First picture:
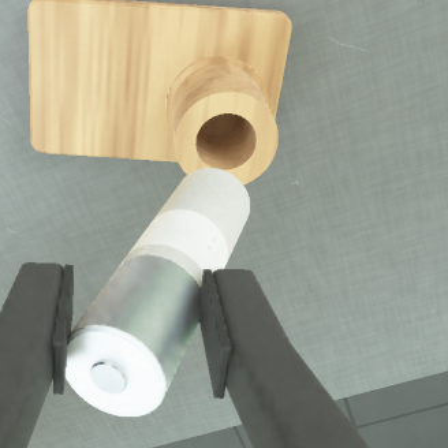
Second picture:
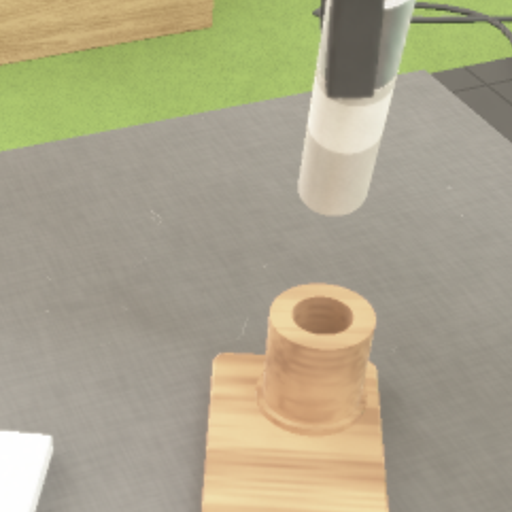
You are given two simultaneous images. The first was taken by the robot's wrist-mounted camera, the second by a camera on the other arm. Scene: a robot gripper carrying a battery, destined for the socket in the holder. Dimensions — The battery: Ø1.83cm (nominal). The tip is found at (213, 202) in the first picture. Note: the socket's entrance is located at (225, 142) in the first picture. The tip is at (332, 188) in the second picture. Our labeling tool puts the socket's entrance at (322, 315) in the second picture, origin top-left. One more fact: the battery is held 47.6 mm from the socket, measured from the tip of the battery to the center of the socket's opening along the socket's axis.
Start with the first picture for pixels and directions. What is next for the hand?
Swing the battery's rear end 18 deg right and 6 deg farther from the camera, pivoting on its tip. Move the battery 7.0 mm right and 5.8 mm farther from the camera. Then slide it straight in.
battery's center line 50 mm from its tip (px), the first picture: (142, 320)
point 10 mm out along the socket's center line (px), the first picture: (229, 155)
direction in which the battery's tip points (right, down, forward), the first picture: [0.36, -0.46, 0.81]
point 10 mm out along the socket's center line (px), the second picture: (326, 288)
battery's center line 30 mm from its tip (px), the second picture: (349, 103)
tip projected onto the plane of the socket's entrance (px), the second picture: (312, 332)
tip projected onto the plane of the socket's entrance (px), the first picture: (199, 131)
